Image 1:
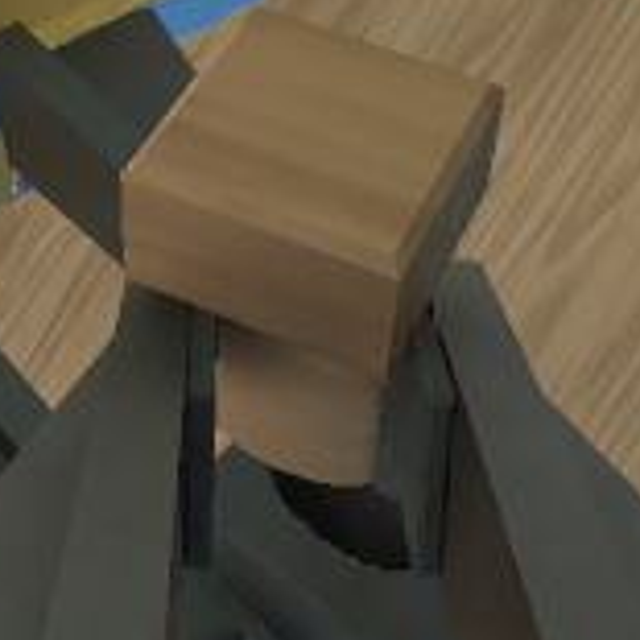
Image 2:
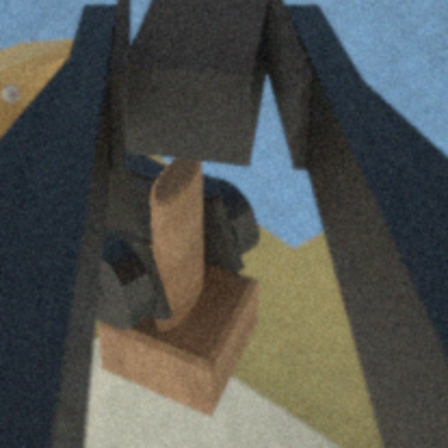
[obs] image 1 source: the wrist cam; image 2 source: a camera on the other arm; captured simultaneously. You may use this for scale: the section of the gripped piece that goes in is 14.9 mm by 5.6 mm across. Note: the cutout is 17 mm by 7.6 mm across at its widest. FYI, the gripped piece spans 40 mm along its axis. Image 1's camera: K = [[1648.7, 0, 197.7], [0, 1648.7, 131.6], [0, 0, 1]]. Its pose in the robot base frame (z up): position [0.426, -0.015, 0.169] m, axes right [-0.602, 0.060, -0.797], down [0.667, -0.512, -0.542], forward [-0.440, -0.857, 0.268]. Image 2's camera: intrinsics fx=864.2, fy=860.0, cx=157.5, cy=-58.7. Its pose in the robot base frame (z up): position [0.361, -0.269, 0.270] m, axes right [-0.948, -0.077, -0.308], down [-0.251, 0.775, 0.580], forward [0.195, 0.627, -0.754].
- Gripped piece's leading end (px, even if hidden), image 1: (292, 449)
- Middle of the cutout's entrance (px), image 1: (346, 508)
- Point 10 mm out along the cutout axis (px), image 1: (354, 445)
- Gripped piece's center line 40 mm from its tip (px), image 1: (319, 122)
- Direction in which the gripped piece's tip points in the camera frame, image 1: [-0.01, 0.72, 0.70]
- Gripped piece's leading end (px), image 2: (176, 173)
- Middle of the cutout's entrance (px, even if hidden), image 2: (206, 109)
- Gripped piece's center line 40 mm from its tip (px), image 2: (181, 348)
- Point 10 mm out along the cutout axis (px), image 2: (206, 160)
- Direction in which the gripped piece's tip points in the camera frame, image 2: [-0.03, -0.90, -0.43]
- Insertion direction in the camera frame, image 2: [-0.03, -0.90, -0.43]
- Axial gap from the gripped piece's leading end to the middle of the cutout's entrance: 10 mm
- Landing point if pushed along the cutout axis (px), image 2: (175, 121)
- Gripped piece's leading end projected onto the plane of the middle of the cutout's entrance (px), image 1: (287, 514)
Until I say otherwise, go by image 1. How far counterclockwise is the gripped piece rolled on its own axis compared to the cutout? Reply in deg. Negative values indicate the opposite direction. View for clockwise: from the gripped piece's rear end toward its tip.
15
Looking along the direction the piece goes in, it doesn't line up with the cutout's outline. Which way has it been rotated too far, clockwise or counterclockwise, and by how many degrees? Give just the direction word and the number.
counterclockwise 15
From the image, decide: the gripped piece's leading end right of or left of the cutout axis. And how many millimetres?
Left, 5 mm
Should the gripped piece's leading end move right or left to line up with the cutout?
Right
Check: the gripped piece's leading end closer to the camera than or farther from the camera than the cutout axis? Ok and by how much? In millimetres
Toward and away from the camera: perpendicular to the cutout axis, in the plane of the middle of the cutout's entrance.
Closer, 2 mm
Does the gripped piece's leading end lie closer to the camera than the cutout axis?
Yes
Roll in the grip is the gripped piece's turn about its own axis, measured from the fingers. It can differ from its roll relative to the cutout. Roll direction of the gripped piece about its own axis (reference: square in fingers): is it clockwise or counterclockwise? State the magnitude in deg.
Clockwise, 25°
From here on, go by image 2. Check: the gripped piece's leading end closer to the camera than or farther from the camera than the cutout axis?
Closer
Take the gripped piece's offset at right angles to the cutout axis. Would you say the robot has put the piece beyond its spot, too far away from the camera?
No
